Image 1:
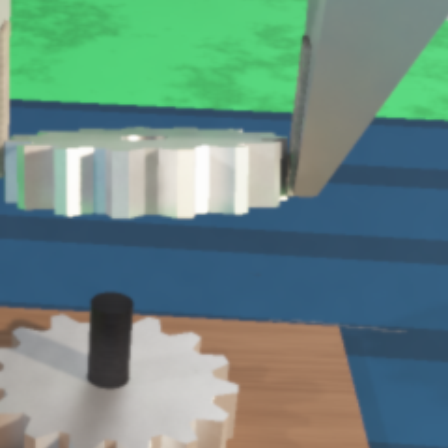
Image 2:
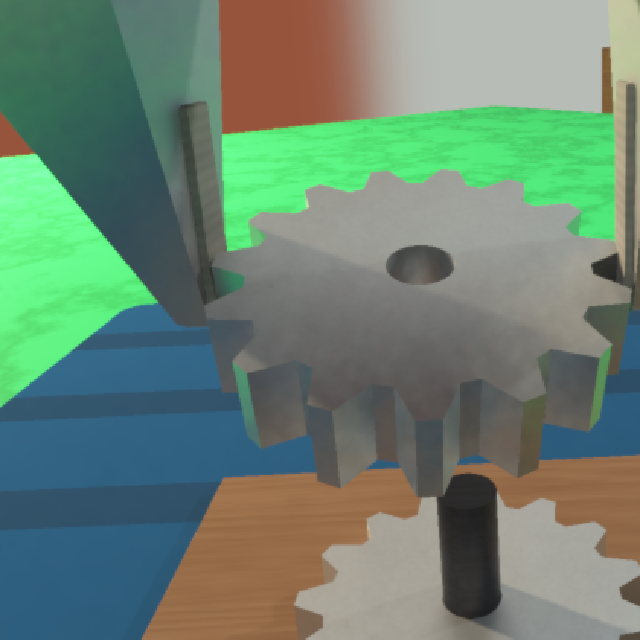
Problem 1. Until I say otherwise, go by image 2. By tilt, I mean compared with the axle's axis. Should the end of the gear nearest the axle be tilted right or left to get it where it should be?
right
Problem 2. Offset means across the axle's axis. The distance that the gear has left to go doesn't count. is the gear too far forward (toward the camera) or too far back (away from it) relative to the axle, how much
too far back, 1.2 mm
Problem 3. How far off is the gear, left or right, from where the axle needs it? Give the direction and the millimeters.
5.1 mm left
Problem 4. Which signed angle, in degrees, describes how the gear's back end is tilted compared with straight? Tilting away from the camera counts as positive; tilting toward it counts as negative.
-18°
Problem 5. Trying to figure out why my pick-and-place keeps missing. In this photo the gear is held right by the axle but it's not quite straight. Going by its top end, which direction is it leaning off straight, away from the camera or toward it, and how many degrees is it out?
Toward the camera, 18°
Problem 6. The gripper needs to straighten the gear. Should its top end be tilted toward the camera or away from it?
away
